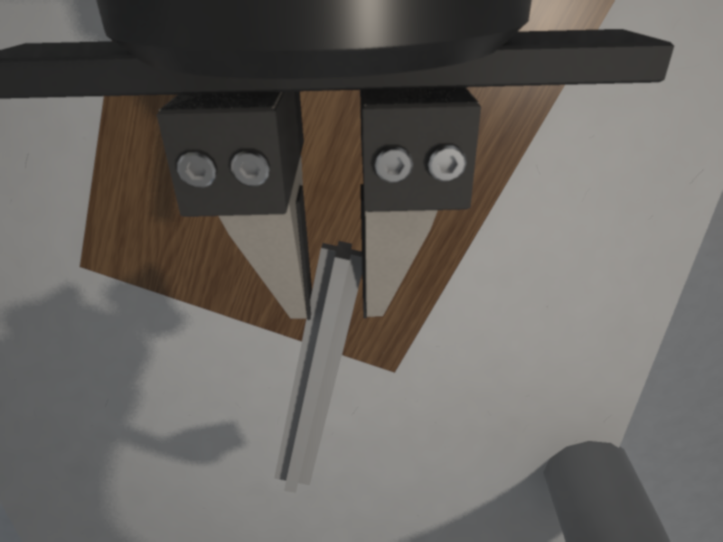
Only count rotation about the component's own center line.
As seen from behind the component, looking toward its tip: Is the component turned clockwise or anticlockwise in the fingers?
Clockwise
